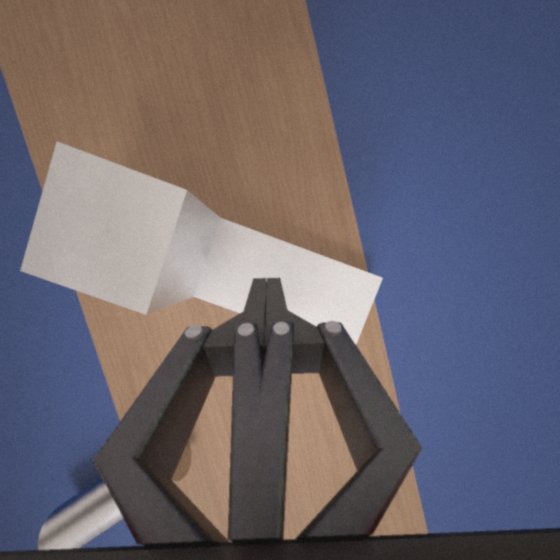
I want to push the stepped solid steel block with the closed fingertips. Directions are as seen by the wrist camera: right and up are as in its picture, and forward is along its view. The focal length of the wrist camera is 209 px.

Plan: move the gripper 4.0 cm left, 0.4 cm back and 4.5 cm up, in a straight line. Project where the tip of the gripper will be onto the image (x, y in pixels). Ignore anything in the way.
(171, 186)

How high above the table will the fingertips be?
6.0 cm

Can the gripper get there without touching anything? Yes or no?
No

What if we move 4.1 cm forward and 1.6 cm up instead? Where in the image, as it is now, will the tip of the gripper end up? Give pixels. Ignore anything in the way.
(271, 263)

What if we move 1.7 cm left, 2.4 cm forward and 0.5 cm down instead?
(240, 299)

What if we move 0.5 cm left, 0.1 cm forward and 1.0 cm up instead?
(255, 270)
